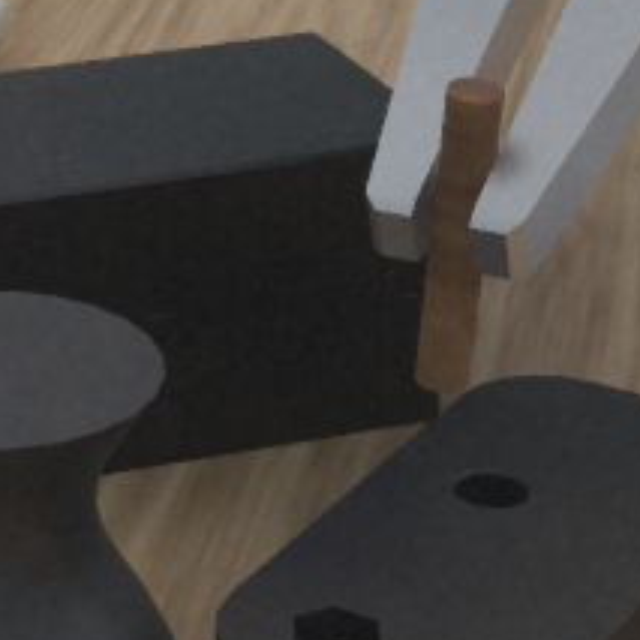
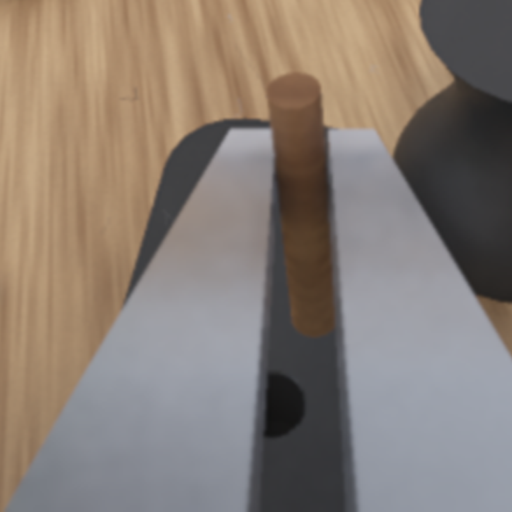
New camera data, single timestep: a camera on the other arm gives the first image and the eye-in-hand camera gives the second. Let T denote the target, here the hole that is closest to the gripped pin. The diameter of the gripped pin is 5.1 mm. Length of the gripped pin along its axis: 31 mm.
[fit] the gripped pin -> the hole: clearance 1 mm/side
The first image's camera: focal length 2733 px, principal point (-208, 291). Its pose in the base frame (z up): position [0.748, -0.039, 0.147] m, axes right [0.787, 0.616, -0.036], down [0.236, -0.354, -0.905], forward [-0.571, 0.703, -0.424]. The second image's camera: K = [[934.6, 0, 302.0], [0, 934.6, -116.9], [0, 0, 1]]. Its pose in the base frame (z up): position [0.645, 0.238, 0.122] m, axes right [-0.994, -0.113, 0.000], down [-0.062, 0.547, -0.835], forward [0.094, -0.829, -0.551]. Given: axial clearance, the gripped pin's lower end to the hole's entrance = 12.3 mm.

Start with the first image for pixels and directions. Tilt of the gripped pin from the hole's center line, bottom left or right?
left
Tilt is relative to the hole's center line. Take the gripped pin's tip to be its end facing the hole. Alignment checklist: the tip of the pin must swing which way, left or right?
right
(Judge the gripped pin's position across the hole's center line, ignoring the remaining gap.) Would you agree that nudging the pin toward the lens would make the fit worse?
Yes
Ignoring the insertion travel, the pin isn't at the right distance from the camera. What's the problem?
It's too close to the camera.
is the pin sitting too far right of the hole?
no
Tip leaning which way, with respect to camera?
Away from the camera.
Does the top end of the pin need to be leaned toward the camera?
No
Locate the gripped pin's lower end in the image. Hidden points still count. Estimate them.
(442, 378)
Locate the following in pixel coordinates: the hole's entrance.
(491, 488)
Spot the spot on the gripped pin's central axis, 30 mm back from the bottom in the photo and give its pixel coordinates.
(474, 101)
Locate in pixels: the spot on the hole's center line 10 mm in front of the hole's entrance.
(498, 397)
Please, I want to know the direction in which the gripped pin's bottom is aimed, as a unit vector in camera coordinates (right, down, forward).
[0.03, 0.84, 0.53]
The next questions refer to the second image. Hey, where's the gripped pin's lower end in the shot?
(315, 316)
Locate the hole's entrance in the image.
(273, 402)
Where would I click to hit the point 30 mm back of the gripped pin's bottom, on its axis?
(294, 100)
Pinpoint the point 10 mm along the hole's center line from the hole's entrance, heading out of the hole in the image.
(271, 353)
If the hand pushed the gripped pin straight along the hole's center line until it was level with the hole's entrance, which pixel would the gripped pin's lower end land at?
(314, 377)
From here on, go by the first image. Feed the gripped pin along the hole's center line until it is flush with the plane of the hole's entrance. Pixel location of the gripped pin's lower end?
(434, 490)
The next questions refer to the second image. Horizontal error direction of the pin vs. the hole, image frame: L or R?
R
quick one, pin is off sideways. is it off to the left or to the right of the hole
to the right
